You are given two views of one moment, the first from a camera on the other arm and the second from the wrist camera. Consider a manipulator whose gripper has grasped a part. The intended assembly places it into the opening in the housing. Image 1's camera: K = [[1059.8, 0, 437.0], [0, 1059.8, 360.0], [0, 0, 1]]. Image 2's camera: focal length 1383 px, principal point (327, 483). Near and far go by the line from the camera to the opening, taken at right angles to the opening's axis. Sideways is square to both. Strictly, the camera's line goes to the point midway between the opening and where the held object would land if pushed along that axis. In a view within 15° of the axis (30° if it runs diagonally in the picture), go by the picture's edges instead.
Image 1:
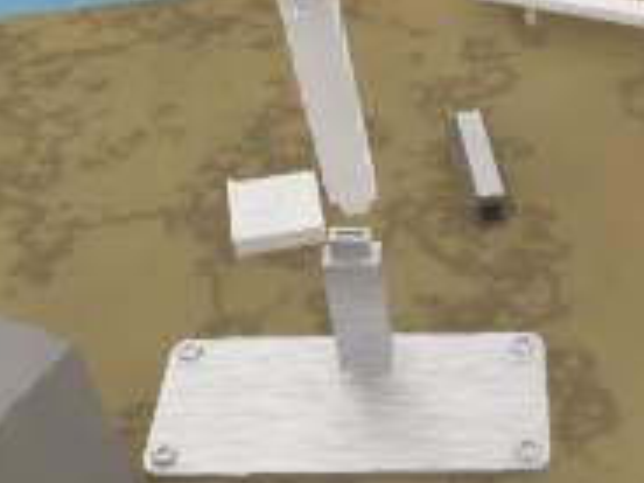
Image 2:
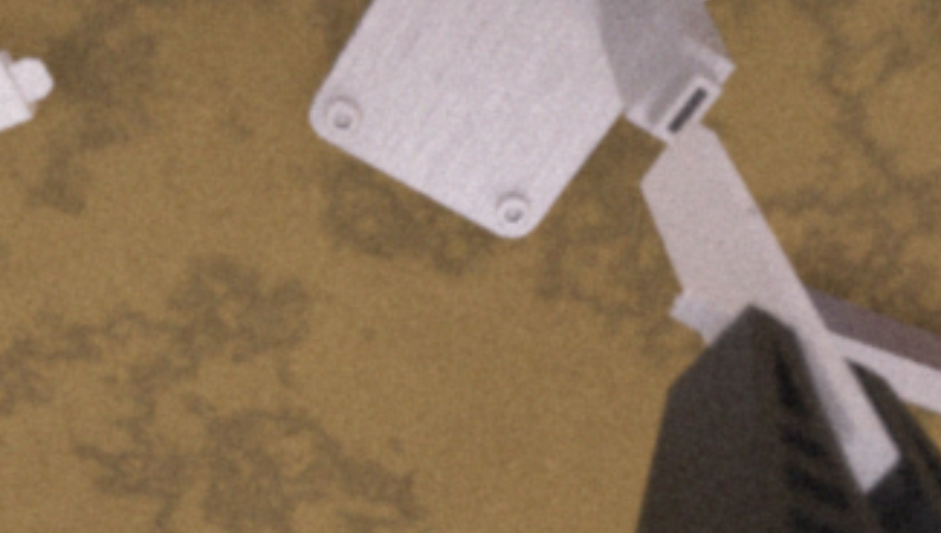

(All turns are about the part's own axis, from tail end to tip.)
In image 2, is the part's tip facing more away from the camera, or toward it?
Away

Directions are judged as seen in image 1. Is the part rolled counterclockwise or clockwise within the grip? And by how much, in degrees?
0°
